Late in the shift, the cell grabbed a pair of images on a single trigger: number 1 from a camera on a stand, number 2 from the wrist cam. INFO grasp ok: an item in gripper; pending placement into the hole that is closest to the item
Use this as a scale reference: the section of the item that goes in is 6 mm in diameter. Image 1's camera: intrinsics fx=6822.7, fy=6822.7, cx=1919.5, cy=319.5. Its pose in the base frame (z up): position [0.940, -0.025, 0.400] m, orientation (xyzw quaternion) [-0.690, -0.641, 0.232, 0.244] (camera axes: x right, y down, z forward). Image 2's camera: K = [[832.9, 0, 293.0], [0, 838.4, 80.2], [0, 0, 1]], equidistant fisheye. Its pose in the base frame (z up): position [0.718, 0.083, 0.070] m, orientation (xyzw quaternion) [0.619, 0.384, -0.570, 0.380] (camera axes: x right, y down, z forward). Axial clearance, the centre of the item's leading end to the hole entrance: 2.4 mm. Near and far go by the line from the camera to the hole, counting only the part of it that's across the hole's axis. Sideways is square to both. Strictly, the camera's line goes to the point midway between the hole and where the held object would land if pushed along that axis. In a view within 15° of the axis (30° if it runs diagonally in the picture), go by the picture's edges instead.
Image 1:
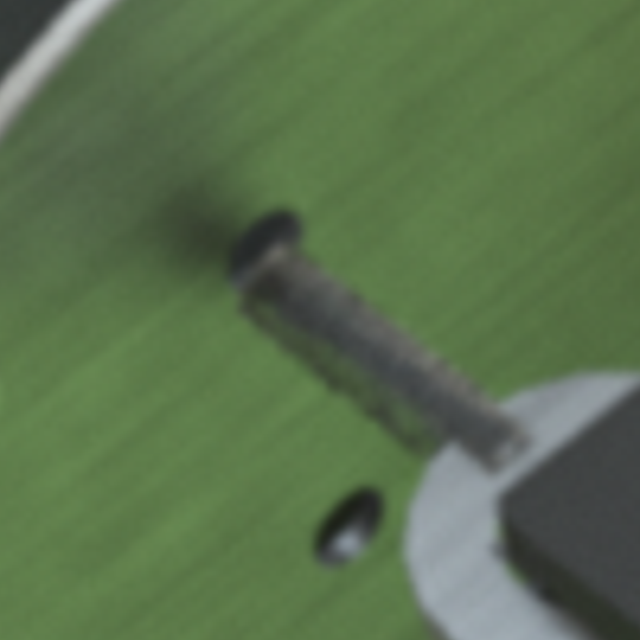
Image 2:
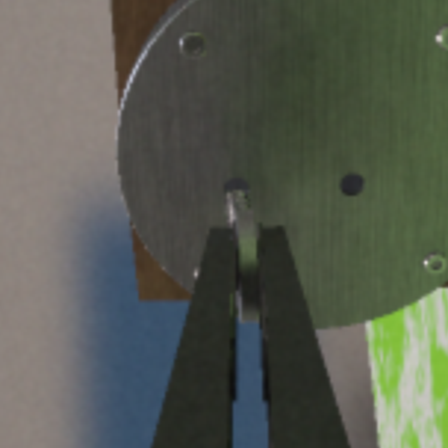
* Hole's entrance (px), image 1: (265, 251)
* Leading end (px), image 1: (271, 284)
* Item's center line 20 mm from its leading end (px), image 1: (492, 455)
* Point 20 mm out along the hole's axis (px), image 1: (482, 410)
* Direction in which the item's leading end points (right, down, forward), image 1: [-0.77, -0.53, 0.36]
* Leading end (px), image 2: (236, 199)
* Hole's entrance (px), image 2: (236, 189)
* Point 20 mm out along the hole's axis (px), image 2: (237, 229)
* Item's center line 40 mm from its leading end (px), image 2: (250, 291)
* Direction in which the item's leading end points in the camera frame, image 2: [-0.13, -0.33, 0.94]
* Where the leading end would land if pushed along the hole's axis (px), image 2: (236, 195)
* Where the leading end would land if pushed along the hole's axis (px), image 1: (246, 265)
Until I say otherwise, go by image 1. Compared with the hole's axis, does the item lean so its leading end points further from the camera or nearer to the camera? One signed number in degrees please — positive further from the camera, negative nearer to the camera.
-3
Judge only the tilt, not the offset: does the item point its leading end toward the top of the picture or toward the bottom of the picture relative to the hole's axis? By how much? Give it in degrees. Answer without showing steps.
Up, 1°
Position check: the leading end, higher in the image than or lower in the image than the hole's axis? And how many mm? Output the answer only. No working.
Lower, 1.4 mm
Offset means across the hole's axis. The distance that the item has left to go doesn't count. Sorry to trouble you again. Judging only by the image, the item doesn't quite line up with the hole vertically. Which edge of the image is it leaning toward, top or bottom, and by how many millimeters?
Bottom, 1.4 mm
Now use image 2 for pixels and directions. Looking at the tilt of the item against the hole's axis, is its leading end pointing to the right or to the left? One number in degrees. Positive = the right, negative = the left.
-3
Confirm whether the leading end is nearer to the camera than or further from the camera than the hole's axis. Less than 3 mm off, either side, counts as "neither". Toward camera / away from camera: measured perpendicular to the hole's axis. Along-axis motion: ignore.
neither
